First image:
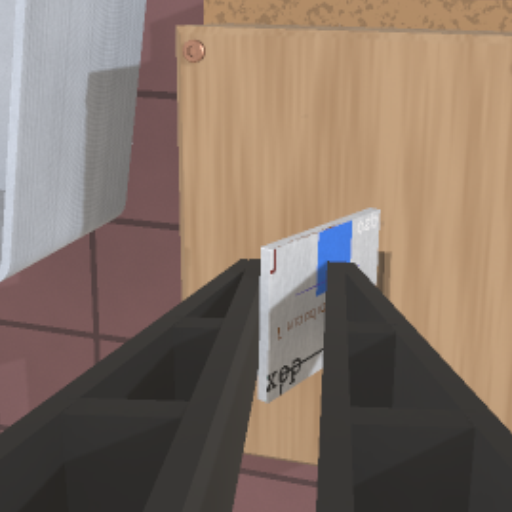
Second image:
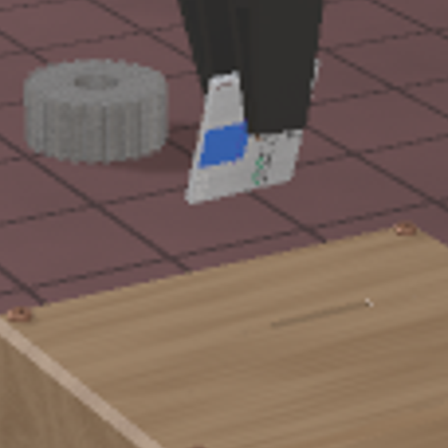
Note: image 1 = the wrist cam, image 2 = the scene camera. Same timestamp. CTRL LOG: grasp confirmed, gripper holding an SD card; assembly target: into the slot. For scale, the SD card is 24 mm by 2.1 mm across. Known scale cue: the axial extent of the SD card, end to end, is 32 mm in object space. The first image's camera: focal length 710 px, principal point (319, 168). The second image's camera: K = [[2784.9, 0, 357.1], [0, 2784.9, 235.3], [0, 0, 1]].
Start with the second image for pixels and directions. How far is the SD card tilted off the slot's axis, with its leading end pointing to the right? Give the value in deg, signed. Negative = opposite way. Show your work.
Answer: Leading end at (238, 189)
10 mm back along its center line: (246, 153)
If it were straight, that would be at (239, 144)
The difference has a component of 8.0 px to the right
At about 4.91 px/mm, that's 8.0 / 4.91 = 1.6 mm
Its rear end leans asin(1.6 / 10) = 9° that way, so its leading end points to the left
Final answer: -9
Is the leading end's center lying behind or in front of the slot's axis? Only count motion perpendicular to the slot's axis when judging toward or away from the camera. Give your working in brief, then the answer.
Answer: The second image: leading end at (238, 189), slot at (320, 313)
The first image: leading end at (372, 271), slot at (382, 303)
Let g be the gap along the axis, d the offset away from the second image's camera, and s the offset to the right in the second image
s ≈ -17.7 mm
In the second image it looks 25.0 mm out along the axis: 0.91 g + 0.41 d + 0.01 s = 25.0
In the first image it looks -3.6 mm across the axis (right is positive): 0.96 d - 0.28 s = -3.6
Solving: g = 31.7 mm, d = -8.9 mm
Final answer: in front
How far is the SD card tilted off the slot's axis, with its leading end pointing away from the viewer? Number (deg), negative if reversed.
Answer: 19
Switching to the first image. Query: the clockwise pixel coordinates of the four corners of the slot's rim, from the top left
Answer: (378, 252), (390, 253), (385, 353), (373, 351)
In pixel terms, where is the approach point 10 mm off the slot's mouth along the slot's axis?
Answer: (375, 321)
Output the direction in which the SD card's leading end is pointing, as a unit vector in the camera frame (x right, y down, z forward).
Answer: [0.56, -0.14, 0.82]
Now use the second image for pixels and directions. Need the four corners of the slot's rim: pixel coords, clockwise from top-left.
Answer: (267, 323), (365, 299), (372, 304), (274, 328)
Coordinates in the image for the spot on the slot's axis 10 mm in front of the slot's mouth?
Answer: (321, 270)
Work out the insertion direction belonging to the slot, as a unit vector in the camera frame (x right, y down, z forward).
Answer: [-0.03, 0.92, 0.38]
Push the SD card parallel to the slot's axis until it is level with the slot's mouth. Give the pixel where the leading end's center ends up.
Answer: (236, 329)
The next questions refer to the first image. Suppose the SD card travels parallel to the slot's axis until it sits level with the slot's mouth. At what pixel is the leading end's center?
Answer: (394, 223)
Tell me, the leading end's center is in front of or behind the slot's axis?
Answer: in front
